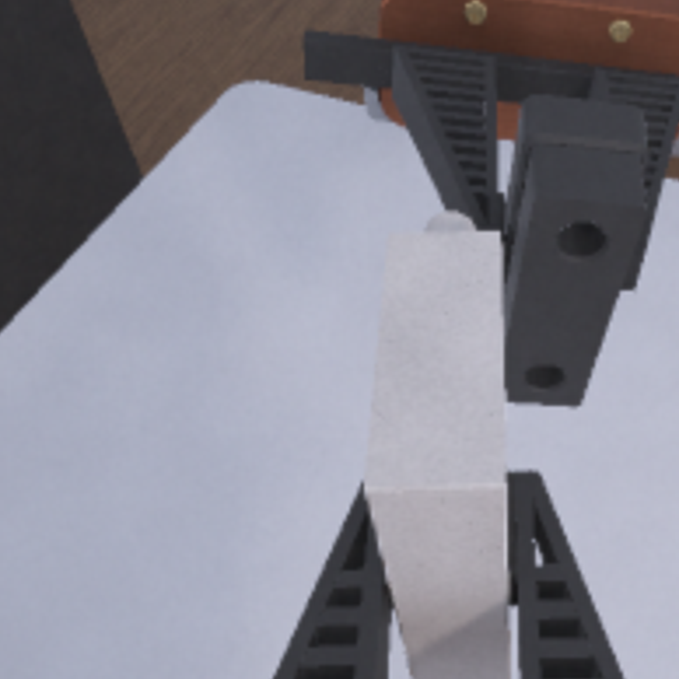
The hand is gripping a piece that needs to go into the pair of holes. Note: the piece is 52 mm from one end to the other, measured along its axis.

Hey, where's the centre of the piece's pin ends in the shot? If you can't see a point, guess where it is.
[458, 322]
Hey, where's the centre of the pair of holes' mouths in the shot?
[560, 317]
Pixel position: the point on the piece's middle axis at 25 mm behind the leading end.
[455, 445]
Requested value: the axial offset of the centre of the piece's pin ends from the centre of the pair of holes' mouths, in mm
12.3
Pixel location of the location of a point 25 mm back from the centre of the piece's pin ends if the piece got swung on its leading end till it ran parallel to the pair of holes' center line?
[455, 454]
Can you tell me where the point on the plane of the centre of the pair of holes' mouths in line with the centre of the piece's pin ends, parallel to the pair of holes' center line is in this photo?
[460, 266]
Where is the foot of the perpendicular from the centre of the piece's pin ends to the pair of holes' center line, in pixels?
[563, 371]
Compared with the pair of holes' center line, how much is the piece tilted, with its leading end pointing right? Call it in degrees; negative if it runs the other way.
-1
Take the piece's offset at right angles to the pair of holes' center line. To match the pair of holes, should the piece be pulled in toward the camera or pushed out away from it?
Pushed out
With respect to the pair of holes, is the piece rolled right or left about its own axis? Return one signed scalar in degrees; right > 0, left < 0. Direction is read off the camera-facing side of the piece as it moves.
-8
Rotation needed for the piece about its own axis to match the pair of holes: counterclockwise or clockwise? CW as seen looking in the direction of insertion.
clockwise
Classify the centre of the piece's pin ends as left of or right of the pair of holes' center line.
left
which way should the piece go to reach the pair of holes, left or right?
right
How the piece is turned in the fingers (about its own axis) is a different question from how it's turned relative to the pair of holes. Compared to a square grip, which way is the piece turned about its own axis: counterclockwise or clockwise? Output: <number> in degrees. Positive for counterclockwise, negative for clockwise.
0
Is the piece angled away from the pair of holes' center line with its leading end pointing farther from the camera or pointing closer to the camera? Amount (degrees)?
5° farther
